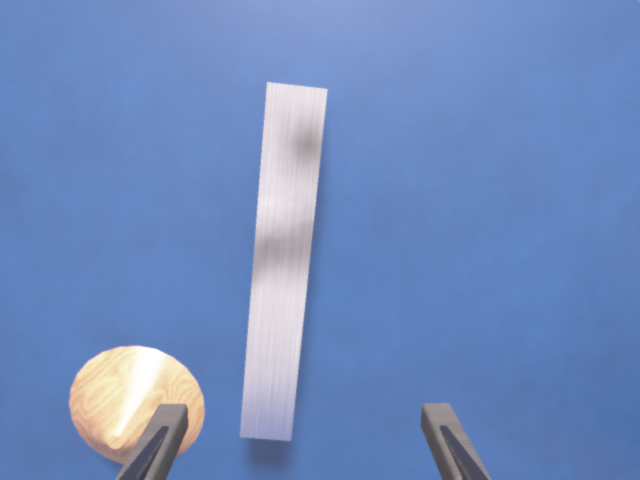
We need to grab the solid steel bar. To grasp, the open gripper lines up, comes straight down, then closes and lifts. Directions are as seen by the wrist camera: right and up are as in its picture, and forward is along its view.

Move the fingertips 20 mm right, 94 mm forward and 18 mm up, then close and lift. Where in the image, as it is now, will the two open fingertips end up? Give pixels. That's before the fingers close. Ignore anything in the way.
[276, 315] and [418, 316]

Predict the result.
A finger hits the solid steel bar on the way in.

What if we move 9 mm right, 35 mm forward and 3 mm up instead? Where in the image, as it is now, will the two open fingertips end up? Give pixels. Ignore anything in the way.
[234, 374] and [421, 374]

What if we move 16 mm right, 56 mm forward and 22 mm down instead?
[259, 413] and [427, 413]

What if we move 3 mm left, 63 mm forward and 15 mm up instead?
[220, 331] and [384, 331]
